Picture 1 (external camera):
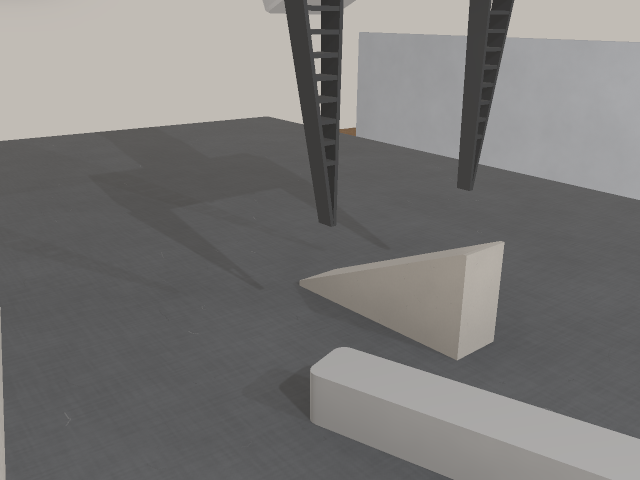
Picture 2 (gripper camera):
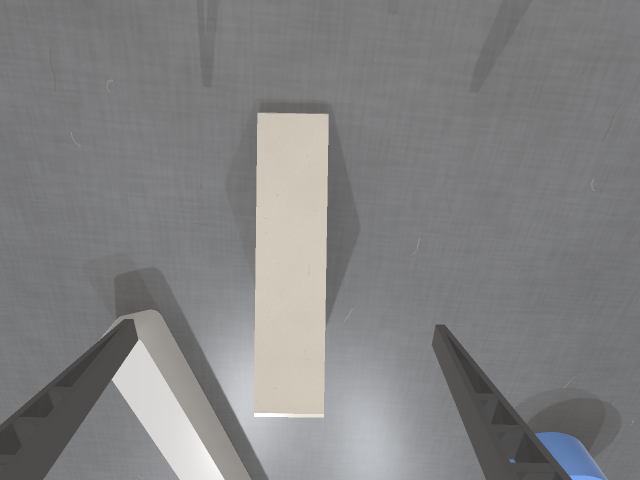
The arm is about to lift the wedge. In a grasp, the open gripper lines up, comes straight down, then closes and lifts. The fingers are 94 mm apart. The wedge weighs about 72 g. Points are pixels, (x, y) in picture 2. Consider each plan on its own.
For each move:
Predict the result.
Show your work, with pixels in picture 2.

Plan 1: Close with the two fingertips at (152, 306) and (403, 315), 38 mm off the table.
Way in: clear.
Between the pads: nothing. They close 4 mm short of it.
Answer: The fingers miss it, and close on air.

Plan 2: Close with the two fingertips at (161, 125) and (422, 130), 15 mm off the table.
Way in: clear.
Between the pads: nothing. They close 9 mm short of it.
Answer: The fingers miss it, and close on air.

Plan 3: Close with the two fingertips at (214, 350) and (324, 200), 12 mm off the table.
Way in: a finger hits the wedge at (326, 205).
Answer: A finger hits the wedge on the way in.

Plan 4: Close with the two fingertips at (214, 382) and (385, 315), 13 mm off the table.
Way in: clear.
The fingers overlap it by 36 mm from their tips.
They meet a corner or a slope.
That's too steep for friction to hold.
Answer: It slips out as the fingers close.
